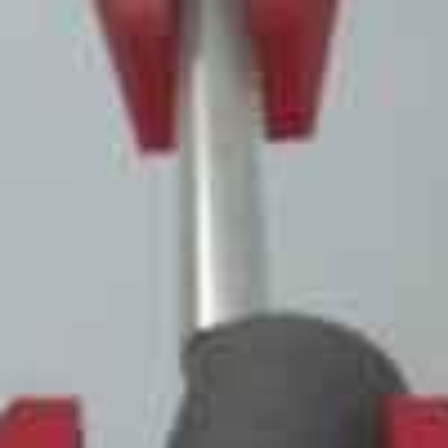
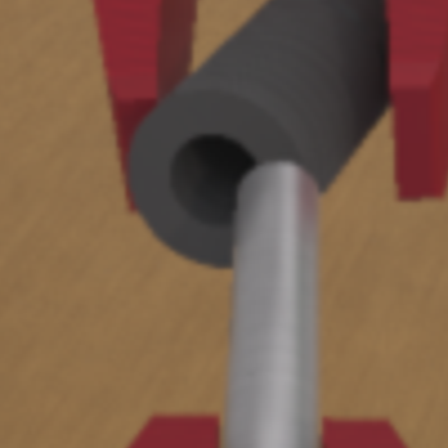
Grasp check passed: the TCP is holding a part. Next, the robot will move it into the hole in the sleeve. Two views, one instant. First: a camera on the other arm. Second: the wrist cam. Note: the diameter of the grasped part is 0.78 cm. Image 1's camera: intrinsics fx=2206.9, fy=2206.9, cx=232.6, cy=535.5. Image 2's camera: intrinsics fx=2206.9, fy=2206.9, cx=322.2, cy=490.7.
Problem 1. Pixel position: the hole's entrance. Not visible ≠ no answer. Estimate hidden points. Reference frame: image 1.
[302, 393]

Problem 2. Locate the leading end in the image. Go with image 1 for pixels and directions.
[225, 360]

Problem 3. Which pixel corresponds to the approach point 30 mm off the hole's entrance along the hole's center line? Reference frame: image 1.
[372, 152]

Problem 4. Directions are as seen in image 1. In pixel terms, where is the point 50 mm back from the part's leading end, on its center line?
[215, 52]

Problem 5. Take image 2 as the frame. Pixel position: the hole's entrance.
[216, 180]

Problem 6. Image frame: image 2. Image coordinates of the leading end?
[278, 199]

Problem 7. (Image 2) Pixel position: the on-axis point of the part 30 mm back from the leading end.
[273, 372]

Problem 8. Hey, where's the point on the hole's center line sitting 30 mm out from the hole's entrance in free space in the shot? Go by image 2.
[110, 299]

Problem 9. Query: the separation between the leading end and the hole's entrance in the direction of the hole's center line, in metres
0.003 m

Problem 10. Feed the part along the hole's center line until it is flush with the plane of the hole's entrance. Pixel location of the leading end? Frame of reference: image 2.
[286, 189]

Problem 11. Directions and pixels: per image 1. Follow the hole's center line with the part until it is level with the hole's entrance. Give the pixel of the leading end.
[218, 384]

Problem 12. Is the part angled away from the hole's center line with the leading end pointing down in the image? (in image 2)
no

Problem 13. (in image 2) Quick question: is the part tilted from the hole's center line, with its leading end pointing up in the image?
yes
